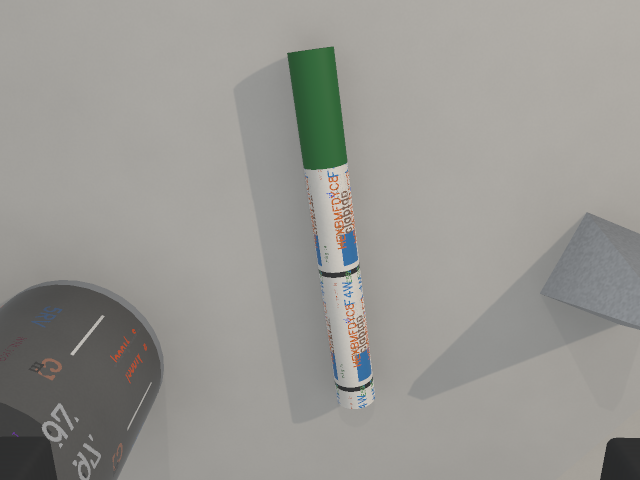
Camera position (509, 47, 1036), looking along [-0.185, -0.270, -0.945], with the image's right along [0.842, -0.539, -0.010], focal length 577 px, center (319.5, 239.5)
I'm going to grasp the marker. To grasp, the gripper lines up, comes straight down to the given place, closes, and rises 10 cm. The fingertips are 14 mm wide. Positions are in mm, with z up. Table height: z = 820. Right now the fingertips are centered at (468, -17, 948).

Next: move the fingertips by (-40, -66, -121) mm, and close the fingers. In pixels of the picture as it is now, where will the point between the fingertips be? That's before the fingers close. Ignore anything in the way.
(331, 420)

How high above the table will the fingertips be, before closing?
8 mm

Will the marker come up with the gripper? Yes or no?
No

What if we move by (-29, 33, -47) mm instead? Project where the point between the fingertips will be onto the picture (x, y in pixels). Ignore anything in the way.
(164, 303)

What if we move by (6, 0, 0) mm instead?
(355, 458)

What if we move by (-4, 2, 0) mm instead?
(303, 474)

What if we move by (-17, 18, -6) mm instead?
(205, 423)

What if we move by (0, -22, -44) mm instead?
(370, 414)
